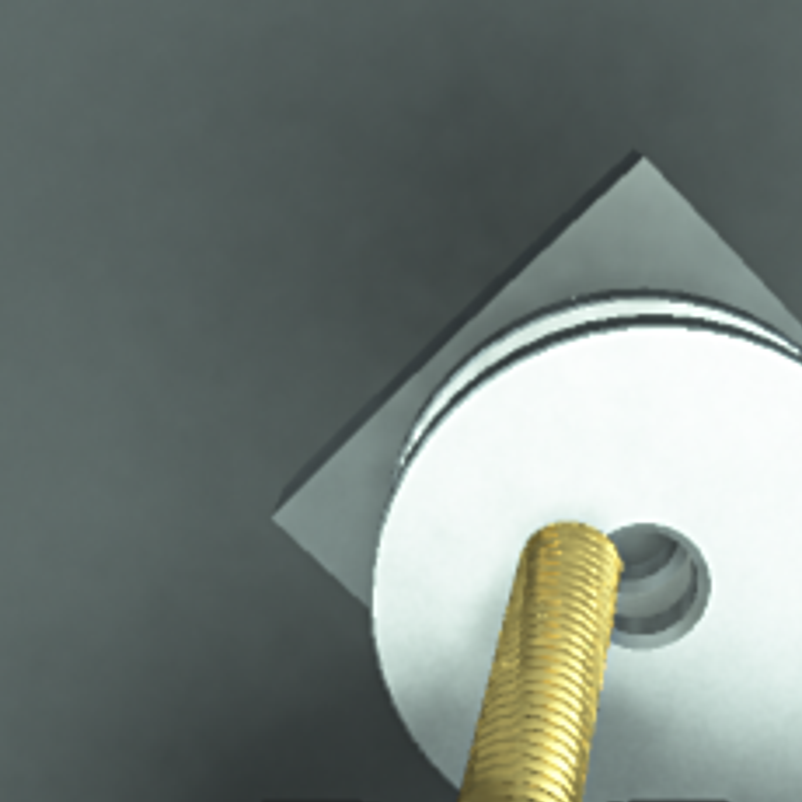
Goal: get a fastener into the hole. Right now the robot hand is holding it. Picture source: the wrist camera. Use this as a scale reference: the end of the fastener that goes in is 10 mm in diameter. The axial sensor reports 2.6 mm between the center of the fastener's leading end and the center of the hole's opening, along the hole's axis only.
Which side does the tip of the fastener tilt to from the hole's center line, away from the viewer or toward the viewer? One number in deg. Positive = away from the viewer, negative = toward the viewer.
-14
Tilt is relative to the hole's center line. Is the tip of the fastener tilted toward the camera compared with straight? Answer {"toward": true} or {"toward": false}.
{"toward": true}
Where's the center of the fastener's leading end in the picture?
(571, 561)
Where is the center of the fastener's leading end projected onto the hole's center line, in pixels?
(646, 596)
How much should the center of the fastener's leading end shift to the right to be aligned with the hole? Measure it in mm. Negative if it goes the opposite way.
6.4
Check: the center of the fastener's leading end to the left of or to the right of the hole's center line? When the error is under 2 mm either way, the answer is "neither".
left
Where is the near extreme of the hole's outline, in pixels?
(634, 535)
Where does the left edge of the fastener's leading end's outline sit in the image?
(522, 566)
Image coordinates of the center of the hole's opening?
(644, 587)
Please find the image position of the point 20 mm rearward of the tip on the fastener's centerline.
(543, 689)
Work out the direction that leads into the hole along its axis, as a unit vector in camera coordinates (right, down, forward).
[-0.06, -0.41, 0.91]
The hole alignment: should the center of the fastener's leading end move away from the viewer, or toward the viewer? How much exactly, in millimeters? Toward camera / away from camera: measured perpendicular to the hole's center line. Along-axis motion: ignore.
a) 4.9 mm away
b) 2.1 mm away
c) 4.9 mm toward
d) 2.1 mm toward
a
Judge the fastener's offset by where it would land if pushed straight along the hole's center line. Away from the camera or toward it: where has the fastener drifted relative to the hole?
Toward it
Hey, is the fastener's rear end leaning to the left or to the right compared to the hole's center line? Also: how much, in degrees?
left, 12 deg
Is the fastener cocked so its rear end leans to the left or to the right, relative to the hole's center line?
left
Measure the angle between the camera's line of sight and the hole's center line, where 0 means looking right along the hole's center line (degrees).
19 deg
